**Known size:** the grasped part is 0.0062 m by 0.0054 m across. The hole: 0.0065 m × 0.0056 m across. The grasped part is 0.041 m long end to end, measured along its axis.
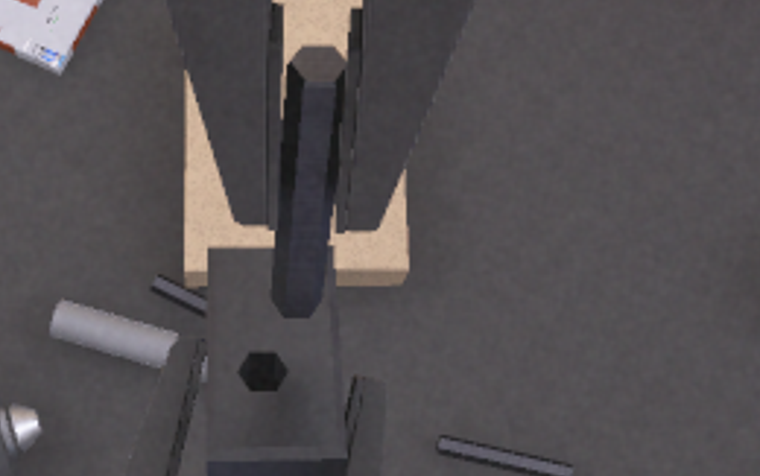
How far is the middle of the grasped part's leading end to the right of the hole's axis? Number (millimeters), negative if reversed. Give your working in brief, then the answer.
Tip at (296, 301), hole at (262, 371)
Gap along the axis ≈ 11.7 mm
Pushed straight in, it lands at (294, 348)
Its miss has a component of 30.5 px right
Scale that way ≈ 7.93 px/mm
Offset = 30.5 / 7.93 = 3.8 mm
Answer: 3.8
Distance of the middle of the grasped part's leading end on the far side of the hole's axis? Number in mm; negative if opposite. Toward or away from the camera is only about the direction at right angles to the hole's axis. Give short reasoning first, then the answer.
Tip at (296, 301), hole at (262, 371)
Gap along the axis ≈ 11.7 mm
Pushed straight in, it lands at (294, 348)
Its miss has a component of 24.1 px to the far side
Scale that way ≈ 7.07 px/mm
Offset = 24.1 / 7.07 = 3.4 mm
Answer: 3.4
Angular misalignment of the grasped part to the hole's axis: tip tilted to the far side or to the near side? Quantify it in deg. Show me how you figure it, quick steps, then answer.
If it were straight, the grasped part would be seen about 31° from end-on
It's seen about 33° from end-on
Its rear end leans 33 - 31 = 2° to the far side, so its tip points to the near side
Answer: near side, 2°
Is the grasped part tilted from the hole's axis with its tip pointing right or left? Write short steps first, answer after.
Tip at (296, 301)
30 mm back along its center line: (311, 140)
If it were straight, that would be at (302, 148)
The difference has a component of 9.0 px right
At about 9.89 px/mm, that's 9.0 / 9.89 = 0.9 mm
Its rear end leans asin(0.9 / 30) = 2° that way, so its tip points left
Answer: left
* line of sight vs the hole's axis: 28°
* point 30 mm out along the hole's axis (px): (263, 239)
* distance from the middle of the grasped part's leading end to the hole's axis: 5.1 mm
